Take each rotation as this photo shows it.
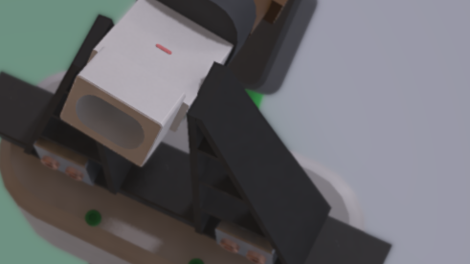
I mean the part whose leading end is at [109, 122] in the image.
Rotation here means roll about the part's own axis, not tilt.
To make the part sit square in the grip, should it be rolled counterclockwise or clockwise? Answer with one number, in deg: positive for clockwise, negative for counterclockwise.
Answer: -10.5
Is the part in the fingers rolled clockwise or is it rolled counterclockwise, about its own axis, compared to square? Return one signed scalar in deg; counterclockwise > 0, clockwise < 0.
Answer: -10.5
